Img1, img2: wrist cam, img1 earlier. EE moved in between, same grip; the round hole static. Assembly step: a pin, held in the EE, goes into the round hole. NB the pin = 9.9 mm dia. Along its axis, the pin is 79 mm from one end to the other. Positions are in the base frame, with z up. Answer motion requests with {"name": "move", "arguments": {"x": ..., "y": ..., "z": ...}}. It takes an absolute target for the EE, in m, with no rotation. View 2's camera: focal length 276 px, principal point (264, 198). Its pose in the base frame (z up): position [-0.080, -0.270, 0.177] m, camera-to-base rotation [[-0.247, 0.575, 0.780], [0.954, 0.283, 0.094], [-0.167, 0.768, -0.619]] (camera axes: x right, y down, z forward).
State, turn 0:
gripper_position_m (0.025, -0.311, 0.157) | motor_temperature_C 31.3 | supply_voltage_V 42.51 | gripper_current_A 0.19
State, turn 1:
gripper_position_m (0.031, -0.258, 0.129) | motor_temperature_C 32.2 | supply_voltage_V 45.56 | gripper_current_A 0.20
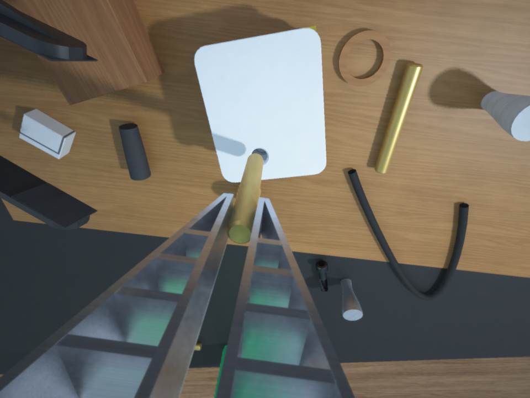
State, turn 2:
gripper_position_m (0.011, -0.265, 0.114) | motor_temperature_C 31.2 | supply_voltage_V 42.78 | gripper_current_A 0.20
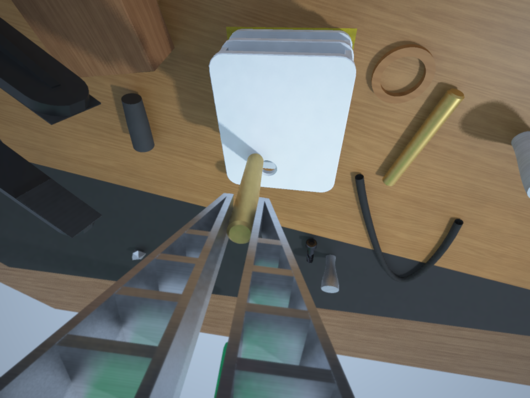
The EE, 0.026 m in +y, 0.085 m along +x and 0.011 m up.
{"name": "move", "arguments": {"x": 0.096, "y": -0.239, "z": 0.125}}
